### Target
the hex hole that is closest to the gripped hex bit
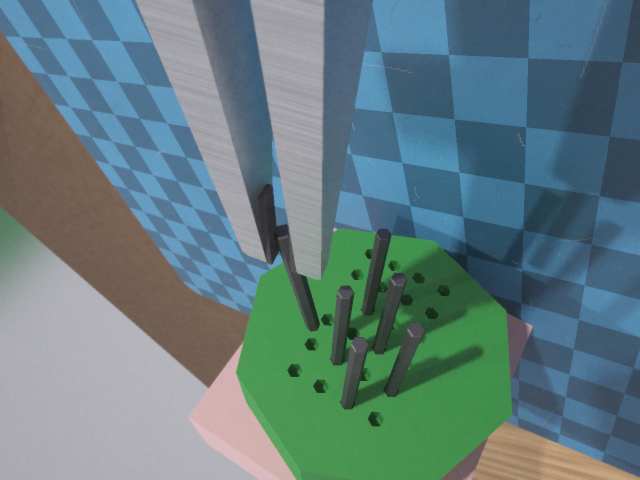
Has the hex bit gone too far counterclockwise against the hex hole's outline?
Yes
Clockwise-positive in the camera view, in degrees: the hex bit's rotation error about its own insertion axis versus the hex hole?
-9.4°
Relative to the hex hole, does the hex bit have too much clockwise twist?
No.
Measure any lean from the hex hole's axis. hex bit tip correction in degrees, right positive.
-8.0
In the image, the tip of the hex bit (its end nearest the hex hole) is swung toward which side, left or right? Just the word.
right
